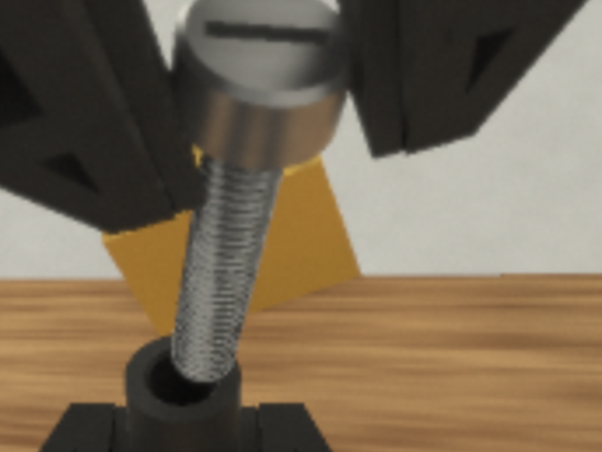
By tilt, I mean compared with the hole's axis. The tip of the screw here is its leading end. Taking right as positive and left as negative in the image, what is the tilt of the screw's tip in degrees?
-7°
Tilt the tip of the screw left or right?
Right
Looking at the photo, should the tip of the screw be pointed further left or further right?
It should be pointed further right.
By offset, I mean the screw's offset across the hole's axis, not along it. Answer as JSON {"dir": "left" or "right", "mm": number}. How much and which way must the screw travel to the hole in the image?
{"dir": "left", "mm": 2}
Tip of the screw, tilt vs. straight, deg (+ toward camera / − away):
-10°
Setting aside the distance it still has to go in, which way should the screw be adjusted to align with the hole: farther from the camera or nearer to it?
Nearer
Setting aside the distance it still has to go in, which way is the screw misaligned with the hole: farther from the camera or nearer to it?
Farther
